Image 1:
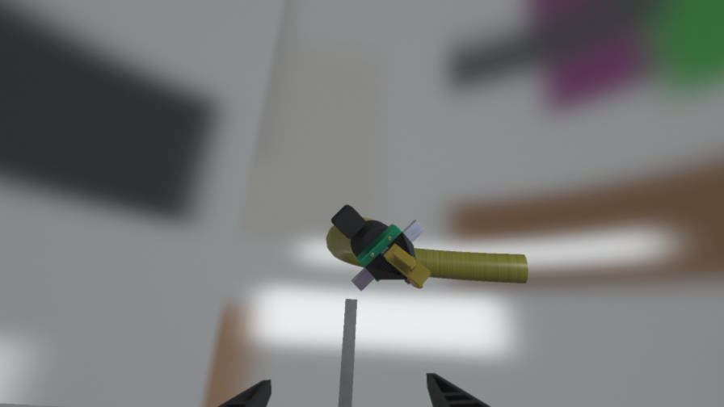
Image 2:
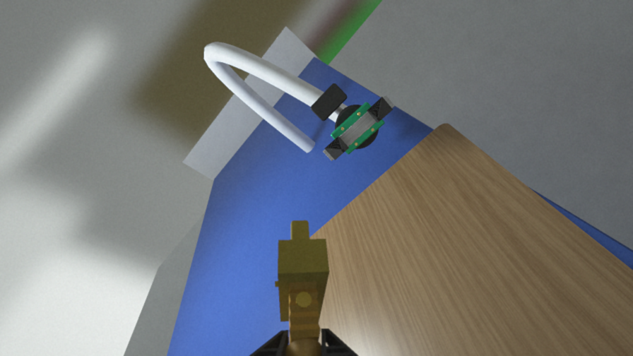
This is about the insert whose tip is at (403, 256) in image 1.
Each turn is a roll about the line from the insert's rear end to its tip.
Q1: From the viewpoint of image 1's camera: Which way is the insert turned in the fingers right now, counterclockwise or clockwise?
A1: counterclockwise
